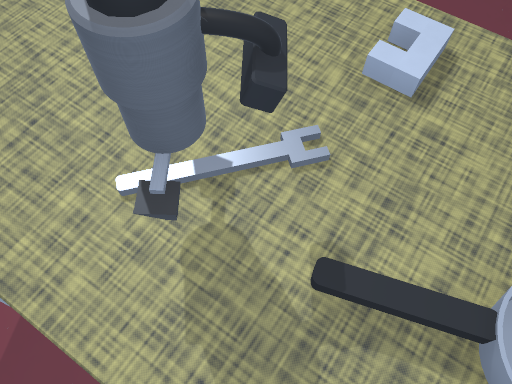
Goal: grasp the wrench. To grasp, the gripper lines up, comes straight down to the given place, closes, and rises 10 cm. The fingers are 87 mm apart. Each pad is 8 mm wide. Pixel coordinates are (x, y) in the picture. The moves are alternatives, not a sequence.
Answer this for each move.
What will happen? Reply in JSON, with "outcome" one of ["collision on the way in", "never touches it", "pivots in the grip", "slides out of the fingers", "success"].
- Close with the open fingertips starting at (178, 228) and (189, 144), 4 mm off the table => {"outcome": "pivots in the grip"}
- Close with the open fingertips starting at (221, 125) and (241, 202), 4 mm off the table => {"outcome": "success"}
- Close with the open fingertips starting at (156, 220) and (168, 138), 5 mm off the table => {"outcome": "pivots in the grip"}
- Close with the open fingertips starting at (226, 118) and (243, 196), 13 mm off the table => {"outcome": "never touches it"}
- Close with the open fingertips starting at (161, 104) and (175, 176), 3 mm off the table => {"outcome": "collision on the way in"}
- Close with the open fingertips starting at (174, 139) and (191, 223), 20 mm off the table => {"outcome": "never touches it"}
